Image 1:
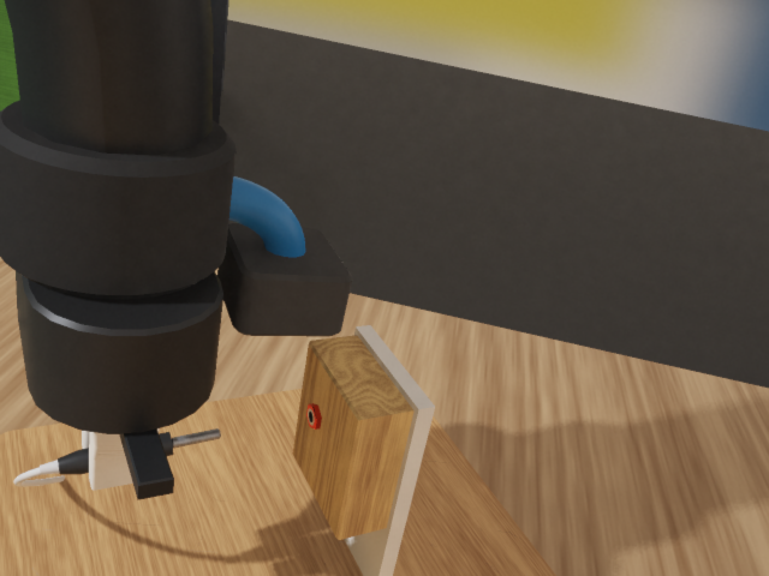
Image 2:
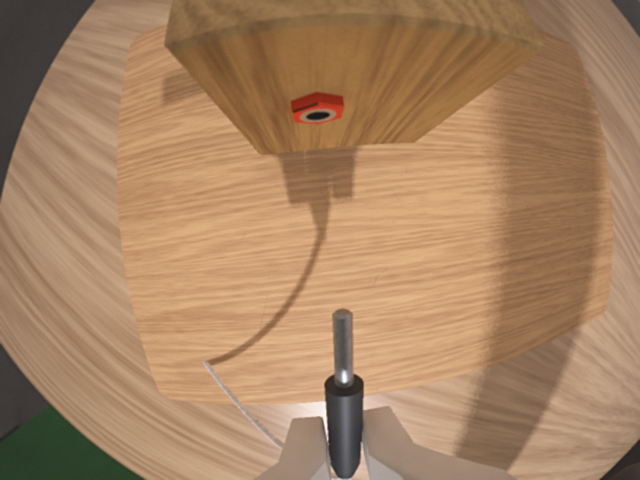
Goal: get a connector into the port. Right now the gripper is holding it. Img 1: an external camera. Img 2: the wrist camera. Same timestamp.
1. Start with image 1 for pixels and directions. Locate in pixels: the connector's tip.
(220, 433)
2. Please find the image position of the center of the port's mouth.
(310, 416)
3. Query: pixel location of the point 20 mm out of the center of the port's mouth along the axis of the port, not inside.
(263, 424)
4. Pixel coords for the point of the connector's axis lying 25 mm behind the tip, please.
(151, 447)
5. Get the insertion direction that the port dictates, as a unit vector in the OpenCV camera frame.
[0.88, -0.08, 0.46]
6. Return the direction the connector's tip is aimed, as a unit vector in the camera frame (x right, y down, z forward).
[0.92, -0.13, 0.37]
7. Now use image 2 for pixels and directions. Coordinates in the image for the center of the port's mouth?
(318, 115)
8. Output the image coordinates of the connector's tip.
(342, 311)
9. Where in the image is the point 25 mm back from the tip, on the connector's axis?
(344, 405)
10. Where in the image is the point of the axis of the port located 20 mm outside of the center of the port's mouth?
(329, 221)
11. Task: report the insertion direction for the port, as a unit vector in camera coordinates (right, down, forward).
[-0.11, -0.99, -0.07]
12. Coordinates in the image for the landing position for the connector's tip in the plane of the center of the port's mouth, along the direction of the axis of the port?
(321, 115)
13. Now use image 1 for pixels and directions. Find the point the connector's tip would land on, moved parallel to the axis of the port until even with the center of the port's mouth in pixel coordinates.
(311, 417)
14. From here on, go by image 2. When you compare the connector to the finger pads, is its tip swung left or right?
right
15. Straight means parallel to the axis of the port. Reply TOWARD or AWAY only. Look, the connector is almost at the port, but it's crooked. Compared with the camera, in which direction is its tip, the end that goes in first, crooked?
TOWARD
